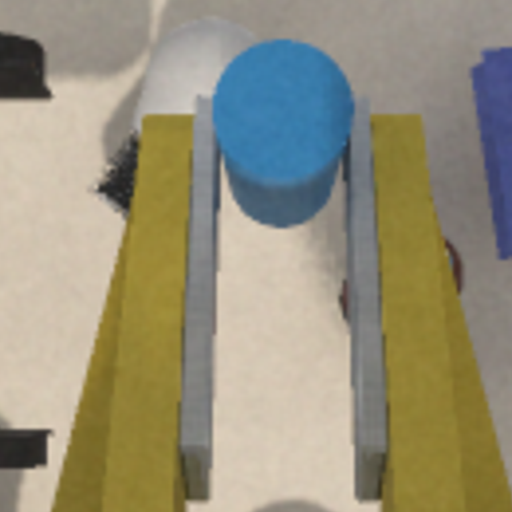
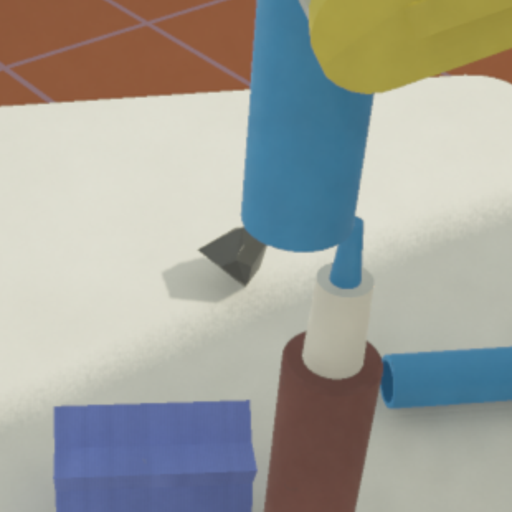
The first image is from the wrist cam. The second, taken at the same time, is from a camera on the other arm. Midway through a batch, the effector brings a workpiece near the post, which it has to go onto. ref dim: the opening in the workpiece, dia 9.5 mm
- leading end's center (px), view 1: (281, 175)
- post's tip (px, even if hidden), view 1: (432, 262)
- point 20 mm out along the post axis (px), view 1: (453, 248)
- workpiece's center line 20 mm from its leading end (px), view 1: (281, 147)
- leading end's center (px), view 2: (297, 220)
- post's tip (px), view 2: (354, 221)
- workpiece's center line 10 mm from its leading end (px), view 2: (306, 139)
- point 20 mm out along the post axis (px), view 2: (376, 80)
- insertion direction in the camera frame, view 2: [-0.04, 0.78, 0.62]
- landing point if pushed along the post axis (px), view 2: (286, 311)
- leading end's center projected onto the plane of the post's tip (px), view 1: (280, 190)
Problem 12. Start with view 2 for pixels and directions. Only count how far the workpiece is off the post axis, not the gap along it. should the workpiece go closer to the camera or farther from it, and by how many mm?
farther from the camera, 19.6 mm
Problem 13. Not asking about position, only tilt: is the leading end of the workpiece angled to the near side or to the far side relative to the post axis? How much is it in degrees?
0°
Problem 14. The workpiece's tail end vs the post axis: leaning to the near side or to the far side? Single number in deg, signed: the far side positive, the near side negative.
0
